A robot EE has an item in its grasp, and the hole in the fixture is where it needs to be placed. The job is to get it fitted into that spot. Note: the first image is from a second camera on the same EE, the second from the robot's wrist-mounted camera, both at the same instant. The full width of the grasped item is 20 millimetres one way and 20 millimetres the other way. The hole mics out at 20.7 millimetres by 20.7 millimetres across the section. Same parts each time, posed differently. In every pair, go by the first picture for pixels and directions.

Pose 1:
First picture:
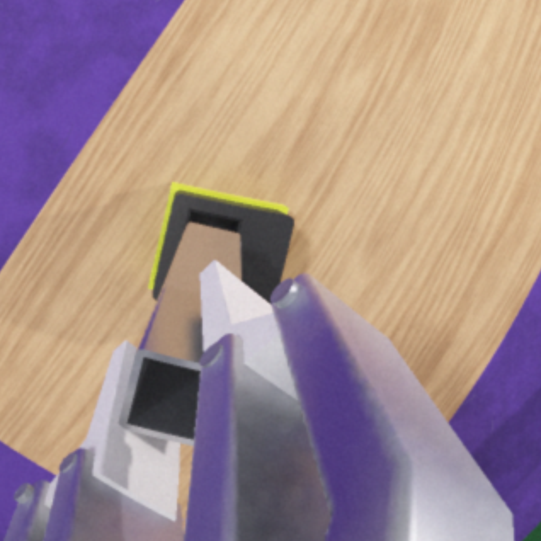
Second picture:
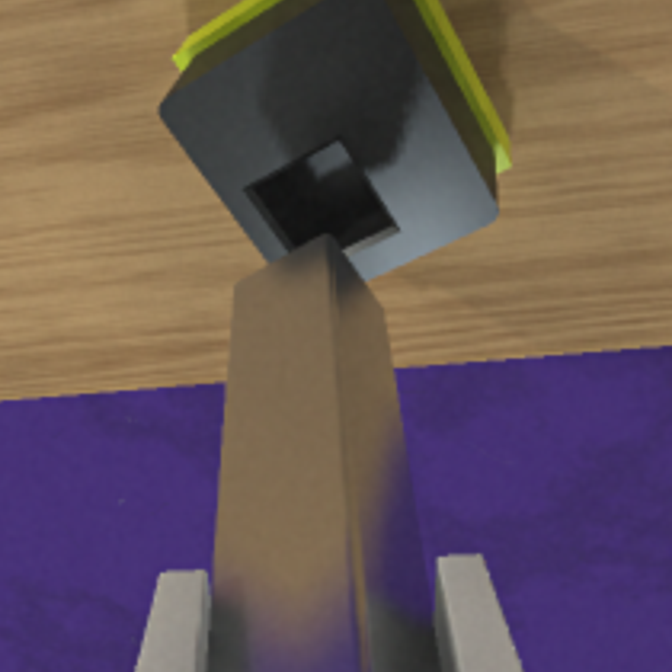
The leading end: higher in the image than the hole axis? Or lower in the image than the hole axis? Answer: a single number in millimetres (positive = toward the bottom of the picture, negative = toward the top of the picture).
-0.3
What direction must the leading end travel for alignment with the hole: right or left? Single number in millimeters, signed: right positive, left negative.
2.6
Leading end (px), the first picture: (208, 253)
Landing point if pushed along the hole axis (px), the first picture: (203, 240)

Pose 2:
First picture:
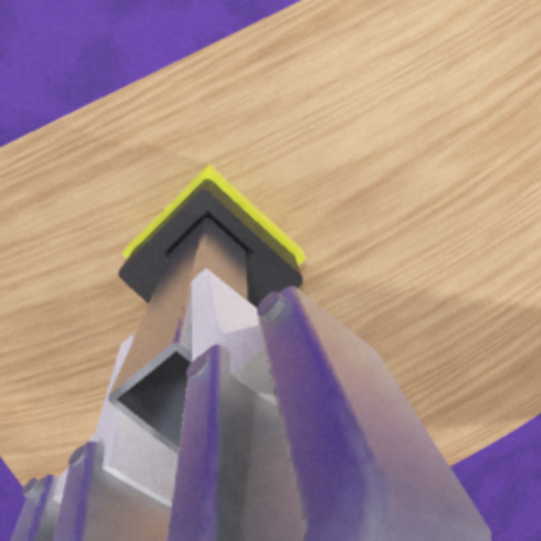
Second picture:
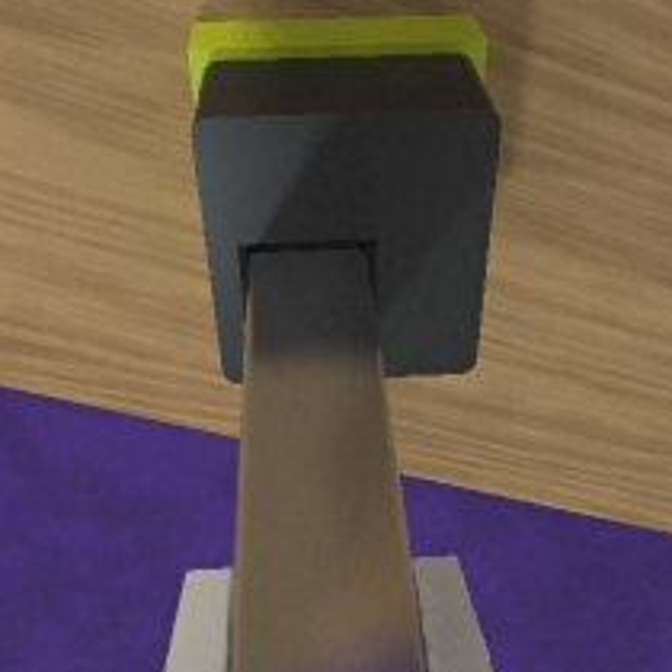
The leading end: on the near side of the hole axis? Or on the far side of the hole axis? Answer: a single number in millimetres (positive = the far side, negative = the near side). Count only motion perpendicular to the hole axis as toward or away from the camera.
0.0
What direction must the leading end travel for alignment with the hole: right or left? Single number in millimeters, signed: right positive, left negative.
0.0
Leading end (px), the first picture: (208, 253)
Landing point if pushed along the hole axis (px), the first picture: (208, 253)

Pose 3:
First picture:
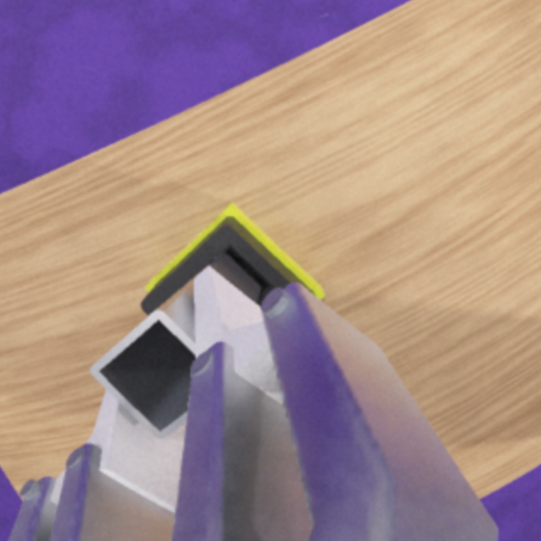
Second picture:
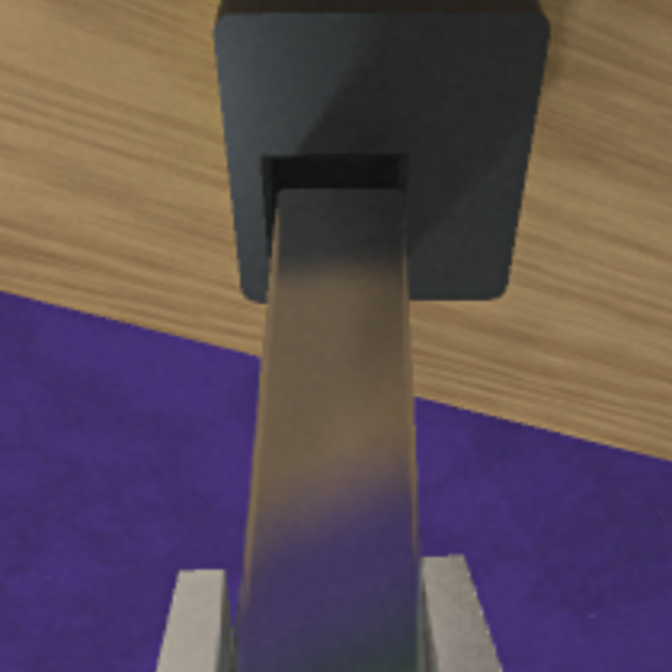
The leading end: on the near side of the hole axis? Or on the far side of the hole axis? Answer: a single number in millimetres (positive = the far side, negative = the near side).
0.0
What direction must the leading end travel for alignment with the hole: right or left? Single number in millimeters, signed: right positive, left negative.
1.9
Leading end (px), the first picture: (223, 288)
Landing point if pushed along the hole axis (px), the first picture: (224, 285)

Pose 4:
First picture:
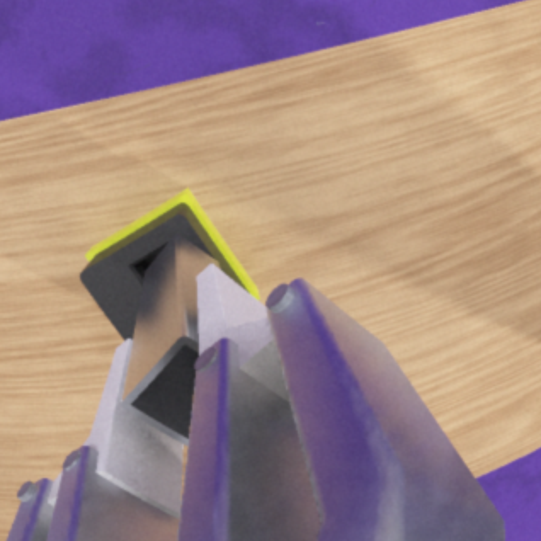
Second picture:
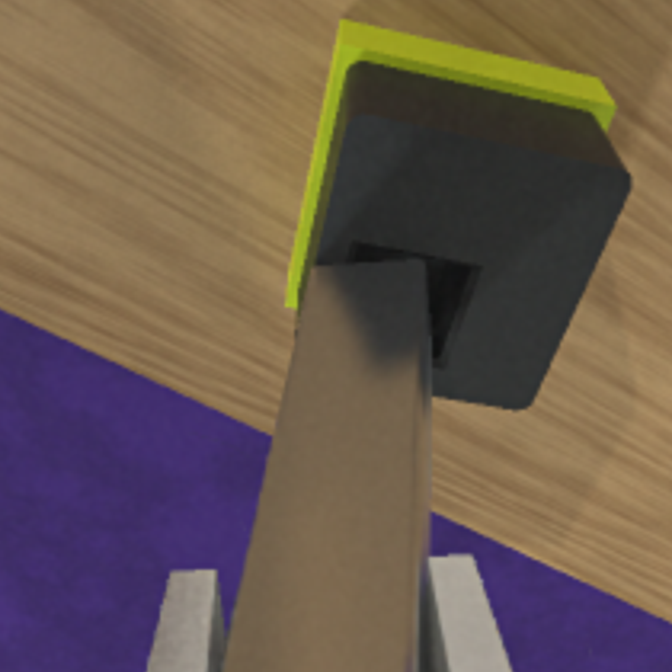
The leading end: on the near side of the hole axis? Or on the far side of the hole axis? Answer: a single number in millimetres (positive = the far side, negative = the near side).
-4.0
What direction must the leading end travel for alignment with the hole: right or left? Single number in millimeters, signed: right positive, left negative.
-3.3
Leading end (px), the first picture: (181, 268)
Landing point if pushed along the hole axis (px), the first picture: (182, 267)

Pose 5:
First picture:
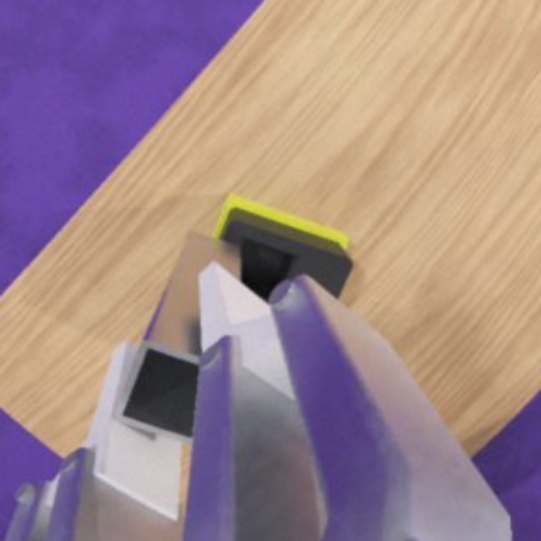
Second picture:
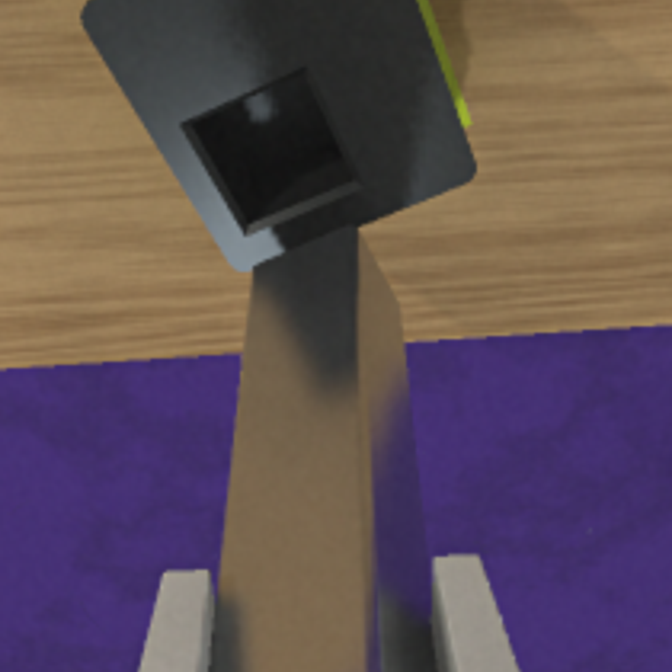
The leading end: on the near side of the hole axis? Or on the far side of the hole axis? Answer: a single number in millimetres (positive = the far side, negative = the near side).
-7.7
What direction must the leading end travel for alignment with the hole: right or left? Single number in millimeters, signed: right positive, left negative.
19.9
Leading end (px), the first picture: (206, 263)
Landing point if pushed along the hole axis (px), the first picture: (208, 254)
